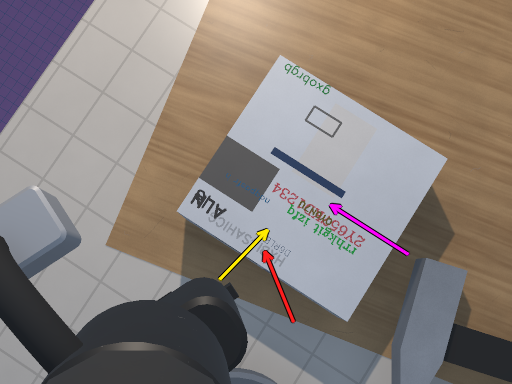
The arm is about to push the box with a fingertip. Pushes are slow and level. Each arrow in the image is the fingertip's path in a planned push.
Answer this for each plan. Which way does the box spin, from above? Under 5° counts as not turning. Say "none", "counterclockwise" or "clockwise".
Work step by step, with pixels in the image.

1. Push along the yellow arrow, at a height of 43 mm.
Center of mass: (309, 190)
Path: (220, 278) to (266, 230)
Looking along the push, its line passes 1 mm left of the center of mass.
That leaves almost no lever to turn it.
Answer: none
